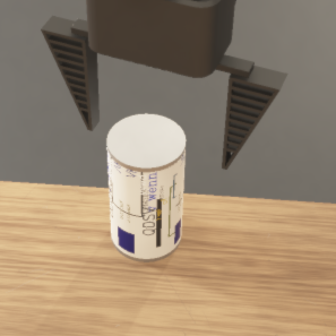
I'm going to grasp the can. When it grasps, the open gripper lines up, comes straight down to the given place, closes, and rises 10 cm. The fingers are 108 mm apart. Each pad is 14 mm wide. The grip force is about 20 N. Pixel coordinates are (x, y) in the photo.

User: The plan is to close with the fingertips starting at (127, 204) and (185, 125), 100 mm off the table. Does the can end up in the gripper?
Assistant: Yes.
